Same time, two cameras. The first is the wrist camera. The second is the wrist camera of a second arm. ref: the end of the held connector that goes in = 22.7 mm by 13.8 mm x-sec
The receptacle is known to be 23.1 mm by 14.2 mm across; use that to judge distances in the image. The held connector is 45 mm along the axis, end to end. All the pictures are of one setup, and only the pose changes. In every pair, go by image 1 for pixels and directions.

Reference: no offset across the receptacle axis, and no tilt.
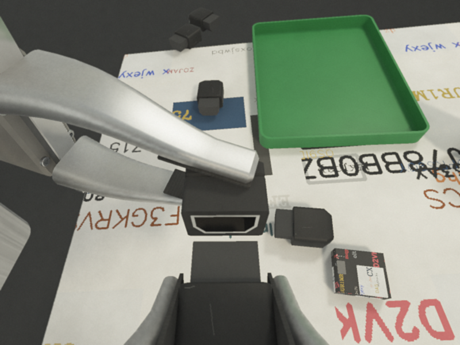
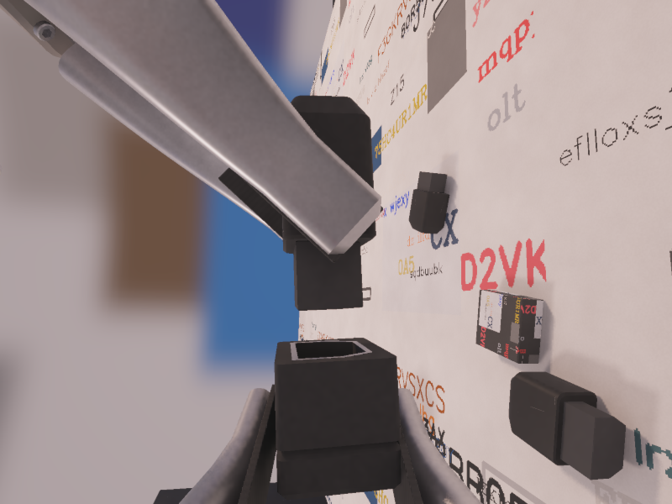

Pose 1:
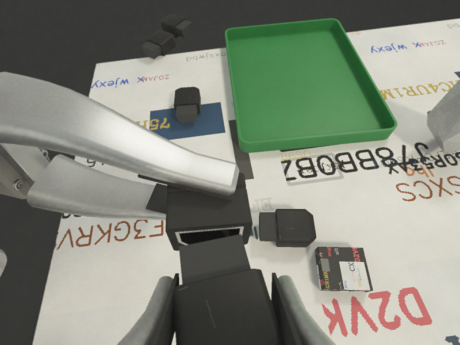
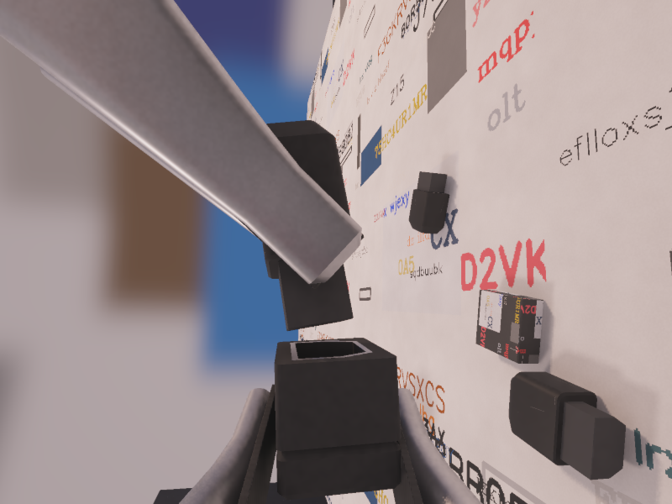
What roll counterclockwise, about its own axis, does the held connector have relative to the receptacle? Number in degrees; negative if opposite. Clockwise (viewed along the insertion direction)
+1

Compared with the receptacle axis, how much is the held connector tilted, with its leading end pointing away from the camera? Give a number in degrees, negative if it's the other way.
+7

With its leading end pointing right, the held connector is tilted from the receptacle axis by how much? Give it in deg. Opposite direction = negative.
-6

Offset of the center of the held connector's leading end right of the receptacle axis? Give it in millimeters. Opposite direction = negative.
+0.2

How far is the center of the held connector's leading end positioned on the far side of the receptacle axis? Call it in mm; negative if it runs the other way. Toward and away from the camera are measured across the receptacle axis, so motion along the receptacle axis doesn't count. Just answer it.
-2.1
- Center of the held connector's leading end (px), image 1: (211, 248)

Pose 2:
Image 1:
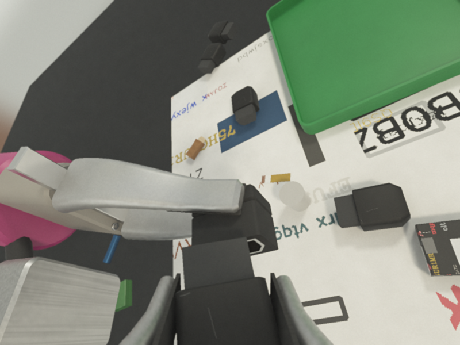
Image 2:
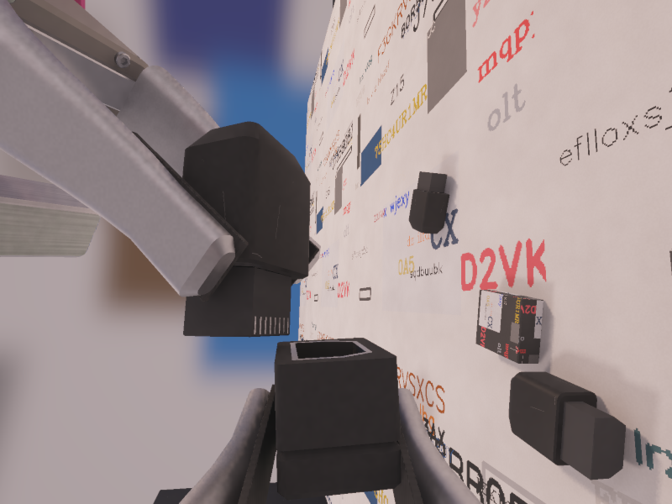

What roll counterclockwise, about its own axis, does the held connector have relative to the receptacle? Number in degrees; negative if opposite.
-29

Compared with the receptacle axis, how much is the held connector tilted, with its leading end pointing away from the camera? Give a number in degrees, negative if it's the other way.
-1

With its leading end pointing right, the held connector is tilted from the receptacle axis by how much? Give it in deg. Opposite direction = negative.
-6

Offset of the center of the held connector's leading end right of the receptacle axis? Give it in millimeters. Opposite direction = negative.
-8.3

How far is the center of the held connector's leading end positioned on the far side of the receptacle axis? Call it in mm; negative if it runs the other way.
-16.3
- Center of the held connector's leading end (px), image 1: (214, 248)

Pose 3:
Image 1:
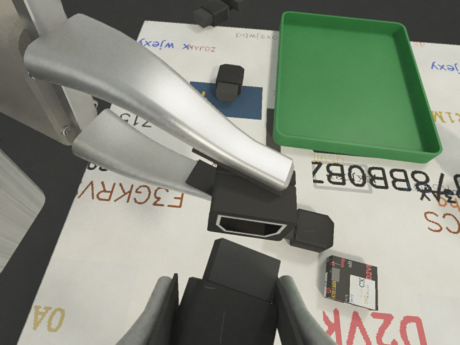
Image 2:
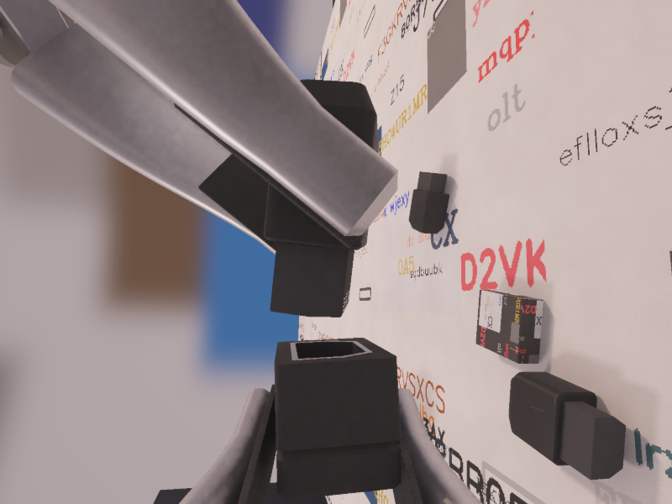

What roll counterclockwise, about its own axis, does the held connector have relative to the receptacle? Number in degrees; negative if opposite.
-15

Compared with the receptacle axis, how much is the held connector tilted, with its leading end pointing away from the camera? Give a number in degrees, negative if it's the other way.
-6

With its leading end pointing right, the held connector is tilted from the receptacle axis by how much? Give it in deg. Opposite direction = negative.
+11

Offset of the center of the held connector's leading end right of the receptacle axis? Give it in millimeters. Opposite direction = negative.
-1.0

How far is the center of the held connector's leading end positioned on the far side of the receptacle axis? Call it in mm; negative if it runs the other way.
-3.0
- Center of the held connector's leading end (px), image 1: (244, 250)

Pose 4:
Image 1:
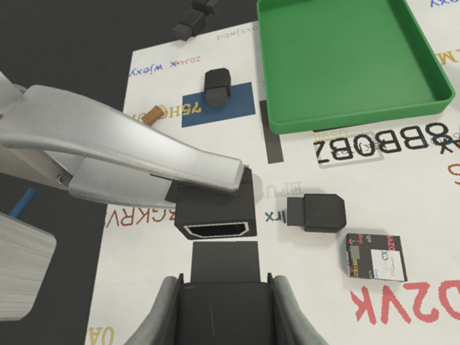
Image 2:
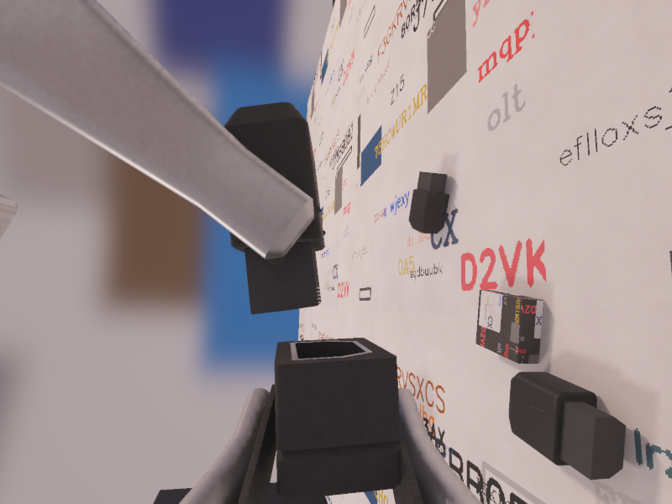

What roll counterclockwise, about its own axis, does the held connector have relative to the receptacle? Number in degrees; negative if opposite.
-8

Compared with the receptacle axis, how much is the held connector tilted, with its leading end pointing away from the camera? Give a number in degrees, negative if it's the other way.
+5

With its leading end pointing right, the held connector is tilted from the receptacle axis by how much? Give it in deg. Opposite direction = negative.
+1

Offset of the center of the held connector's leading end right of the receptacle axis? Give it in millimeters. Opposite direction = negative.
+2.7

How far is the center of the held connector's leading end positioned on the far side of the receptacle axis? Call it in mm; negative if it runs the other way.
-8.5
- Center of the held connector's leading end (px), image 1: (225, 247)
